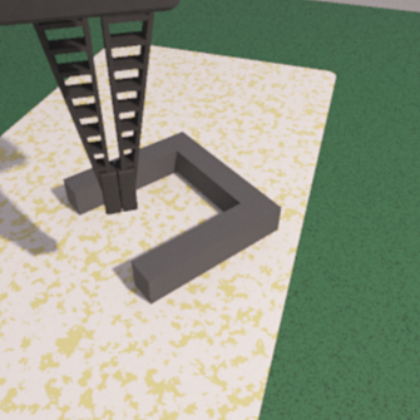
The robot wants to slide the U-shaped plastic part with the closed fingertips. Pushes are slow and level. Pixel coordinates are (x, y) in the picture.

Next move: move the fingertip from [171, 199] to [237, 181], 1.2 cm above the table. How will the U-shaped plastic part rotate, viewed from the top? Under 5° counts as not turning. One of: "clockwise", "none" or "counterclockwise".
none

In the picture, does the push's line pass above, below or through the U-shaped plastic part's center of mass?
Through it

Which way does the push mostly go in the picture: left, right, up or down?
right
